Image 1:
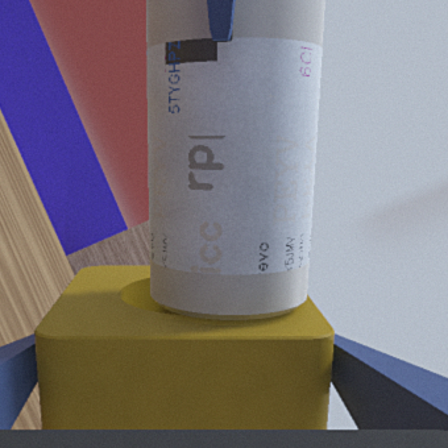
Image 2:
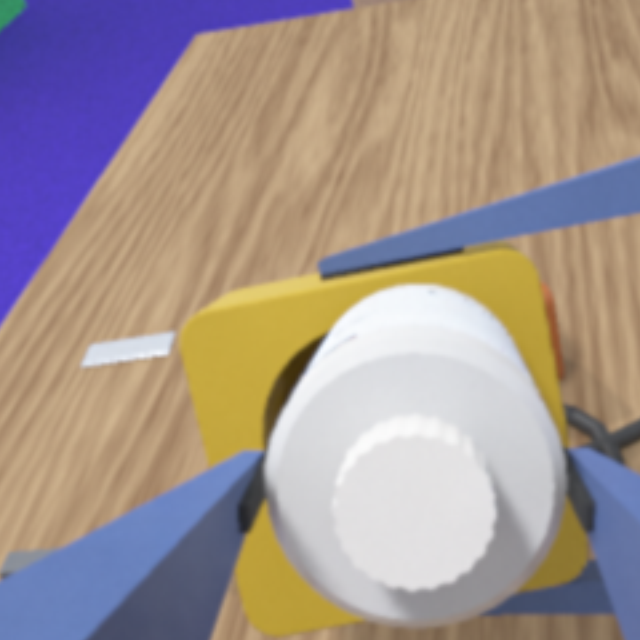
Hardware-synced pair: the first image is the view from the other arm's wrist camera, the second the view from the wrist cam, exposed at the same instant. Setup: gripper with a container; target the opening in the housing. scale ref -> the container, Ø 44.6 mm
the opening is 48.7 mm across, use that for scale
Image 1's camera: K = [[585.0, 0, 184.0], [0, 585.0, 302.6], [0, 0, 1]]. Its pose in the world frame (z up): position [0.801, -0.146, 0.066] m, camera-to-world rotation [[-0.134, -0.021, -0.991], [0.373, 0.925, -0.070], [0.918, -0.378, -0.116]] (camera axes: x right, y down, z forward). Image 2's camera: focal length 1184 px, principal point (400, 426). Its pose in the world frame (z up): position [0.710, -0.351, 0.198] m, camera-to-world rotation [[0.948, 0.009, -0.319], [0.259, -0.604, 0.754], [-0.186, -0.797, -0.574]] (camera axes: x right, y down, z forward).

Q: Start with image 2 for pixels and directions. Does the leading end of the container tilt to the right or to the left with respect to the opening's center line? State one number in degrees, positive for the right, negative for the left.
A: 0.4

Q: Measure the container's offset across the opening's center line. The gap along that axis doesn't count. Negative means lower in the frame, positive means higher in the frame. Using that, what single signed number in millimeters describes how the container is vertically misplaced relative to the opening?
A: +10.3 mm

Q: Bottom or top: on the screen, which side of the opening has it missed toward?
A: top

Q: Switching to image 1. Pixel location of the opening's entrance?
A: (198, 291)

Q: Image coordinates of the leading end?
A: (227, 298)

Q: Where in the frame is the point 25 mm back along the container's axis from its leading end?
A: (229, 211)

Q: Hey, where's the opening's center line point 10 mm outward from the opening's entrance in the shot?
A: (198, 259)

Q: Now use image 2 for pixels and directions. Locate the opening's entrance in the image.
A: (373, 434)

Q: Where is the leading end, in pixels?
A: (419, 388)

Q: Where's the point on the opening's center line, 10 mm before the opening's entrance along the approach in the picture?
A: (371, 444)

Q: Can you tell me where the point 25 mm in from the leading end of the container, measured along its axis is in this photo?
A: (418, 411)

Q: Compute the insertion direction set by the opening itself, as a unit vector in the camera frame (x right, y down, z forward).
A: [0.02, -0.21, 0.98]

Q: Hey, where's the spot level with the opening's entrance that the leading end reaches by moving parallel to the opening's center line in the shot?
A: (419, 387)

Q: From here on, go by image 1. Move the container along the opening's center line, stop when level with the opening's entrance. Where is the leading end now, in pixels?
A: (227, 302)

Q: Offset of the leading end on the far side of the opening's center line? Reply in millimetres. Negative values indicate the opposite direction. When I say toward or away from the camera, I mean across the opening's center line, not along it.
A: -11.3
